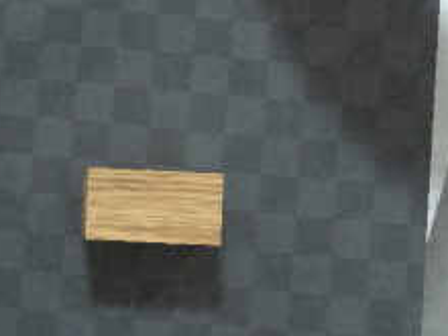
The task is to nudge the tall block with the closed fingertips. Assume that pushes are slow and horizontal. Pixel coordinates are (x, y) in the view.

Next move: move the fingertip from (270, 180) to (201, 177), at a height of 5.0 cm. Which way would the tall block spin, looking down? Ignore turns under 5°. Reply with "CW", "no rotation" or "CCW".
CCW
